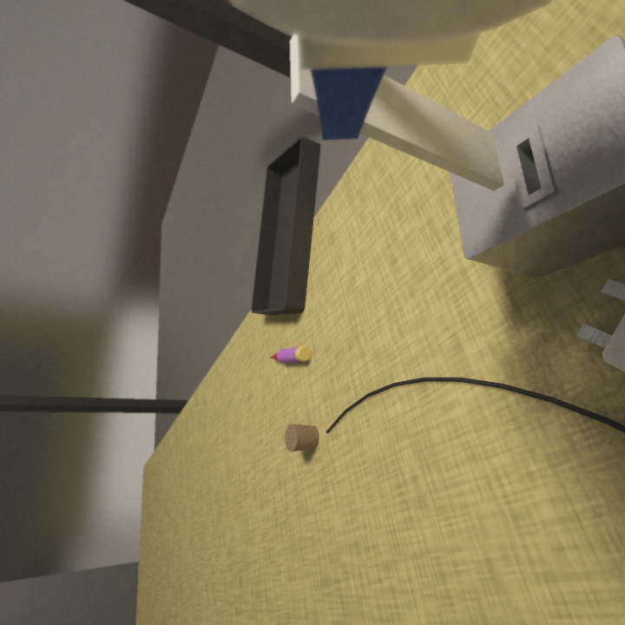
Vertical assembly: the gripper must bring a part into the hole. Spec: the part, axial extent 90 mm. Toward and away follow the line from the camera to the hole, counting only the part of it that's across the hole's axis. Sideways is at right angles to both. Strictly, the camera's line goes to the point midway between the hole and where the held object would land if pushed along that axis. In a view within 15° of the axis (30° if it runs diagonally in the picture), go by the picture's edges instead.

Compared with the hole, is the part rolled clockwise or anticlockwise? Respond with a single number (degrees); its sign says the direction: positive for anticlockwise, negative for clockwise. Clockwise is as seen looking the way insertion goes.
0.0

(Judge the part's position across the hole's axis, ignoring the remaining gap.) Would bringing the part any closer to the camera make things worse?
Yes

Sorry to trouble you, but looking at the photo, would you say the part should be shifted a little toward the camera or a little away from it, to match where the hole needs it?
away

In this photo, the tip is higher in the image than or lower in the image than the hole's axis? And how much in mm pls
Lower, 4 mm

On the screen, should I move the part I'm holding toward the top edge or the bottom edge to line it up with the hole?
top

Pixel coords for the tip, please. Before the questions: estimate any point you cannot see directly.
[493, 162]

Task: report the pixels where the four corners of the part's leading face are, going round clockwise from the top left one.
[483, 140], [493, 133], [504, 185], [494, 191]

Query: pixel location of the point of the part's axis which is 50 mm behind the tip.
[398, 115]

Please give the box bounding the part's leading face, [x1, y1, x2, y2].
[483, 133, 504, 191]

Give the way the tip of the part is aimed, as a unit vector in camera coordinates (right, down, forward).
[0.86, 0.13, 0.49]

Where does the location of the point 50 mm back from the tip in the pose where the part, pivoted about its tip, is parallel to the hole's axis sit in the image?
[398, 115]

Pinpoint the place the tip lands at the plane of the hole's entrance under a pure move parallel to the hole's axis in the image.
[529, 179]
